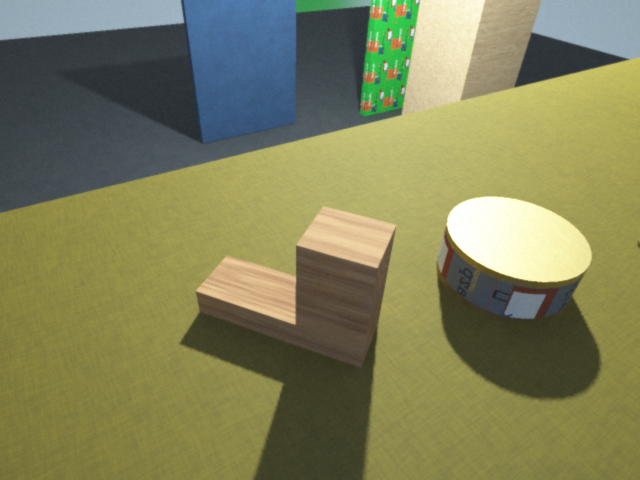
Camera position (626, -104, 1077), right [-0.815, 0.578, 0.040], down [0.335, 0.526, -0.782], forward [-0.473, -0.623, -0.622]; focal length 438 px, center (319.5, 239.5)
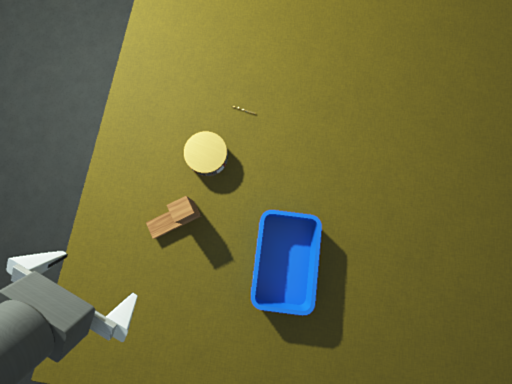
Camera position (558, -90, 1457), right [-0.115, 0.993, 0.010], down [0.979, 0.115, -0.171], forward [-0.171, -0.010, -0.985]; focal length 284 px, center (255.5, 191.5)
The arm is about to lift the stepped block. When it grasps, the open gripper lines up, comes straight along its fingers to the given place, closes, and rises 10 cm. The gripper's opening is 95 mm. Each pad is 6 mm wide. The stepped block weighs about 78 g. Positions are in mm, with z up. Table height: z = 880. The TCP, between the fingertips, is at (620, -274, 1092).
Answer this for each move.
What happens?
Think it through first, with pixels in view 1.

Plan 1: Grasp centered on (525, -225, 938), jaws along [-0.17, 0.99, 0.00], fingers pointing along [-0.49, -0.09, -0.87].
Open fingertips: (269, 220) and (414, 318)
Their height above the table: 58 mm
Way in: clear.
The fingers overlap it by 18 mm from their tips.
Width at the pads: 41 mm
Once gripped, the pads press on it about 10° from head-on.
Weight: about 78 g
Center of mass: (317, 291)
The pads can hold that.
Answer: It's held firmly, and lifts cleanly.
